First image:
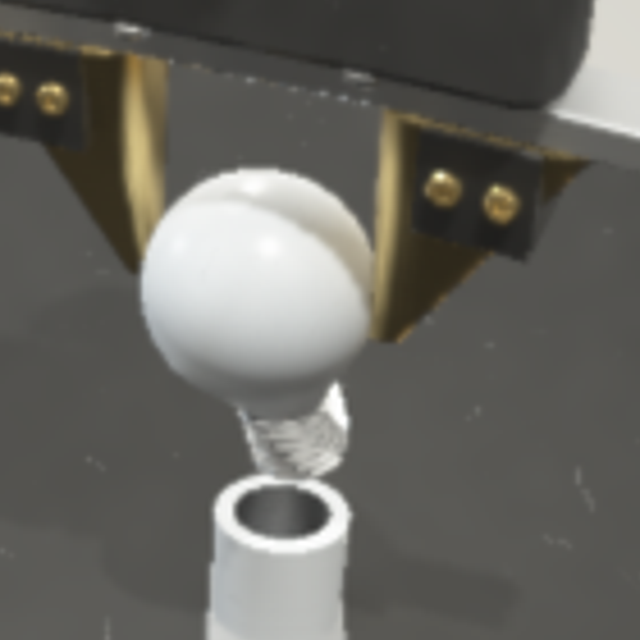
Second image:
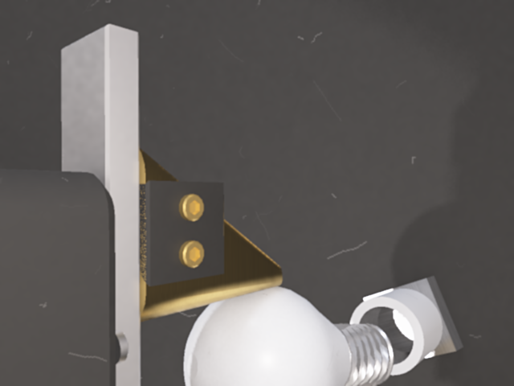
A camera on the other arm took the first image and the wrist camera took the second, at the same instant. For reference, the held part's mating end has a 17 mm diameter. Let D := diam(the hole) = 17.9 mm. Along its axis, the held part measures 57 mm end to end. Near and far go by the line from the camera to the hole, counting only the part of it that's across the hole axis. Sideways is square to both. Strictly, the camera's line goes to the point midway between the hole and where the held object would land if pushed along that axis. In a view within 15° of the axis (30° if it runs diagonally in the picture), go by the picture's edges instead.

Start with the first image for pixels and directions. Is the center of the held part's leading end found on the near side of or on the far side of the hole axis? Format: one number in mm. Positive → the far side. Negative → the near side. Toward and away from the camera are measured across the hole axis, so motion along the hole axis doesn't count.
+0.5
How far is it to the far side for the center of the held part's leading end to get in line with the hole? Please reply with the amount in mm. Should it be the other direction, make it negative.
-0.5
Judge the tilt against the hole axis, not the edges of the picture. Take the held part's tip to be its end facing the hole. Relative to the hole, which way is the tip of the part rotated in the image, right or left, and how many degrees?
Right, 12 degrees
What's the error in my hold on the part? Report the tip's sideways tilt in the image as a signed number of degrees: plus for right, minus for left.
12°
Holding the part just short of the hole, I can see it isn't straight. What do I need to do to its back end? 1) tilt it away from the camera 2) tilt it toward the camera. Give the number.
1
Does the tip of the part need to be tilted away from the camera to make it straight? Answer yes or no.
no
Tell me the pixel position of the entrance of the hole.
(282, 511)
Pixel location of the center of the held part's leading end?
(301, 447)
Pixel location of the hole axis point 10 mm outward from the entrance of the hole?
(285, 464)
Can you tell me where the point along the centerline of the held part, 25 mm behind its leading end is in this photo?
(275, 347)
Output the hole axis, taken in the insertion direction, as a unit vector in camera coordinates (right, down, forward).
[0.02, 0.80, 0.60]
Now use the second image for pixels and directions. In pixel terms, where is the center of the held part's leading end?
(372, 353)
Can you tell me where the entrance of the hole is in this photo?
(384, 335)
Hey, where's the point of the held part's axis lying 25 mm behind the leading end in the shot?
(304, 358)
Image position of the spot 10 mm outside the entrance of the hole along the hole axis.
(372, 342)
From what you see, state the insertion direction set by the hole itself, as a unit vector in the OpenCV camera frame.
[0.59, 0.04, 0.81]
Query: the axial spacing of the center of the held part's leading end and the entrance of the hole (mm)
13.4
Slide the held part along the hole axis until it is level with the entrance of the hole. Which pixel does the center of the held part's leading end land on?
(388, 343)
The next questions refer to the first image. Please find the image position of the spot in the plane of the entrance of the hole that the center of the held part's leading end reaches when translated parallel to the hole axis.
(296, 511)
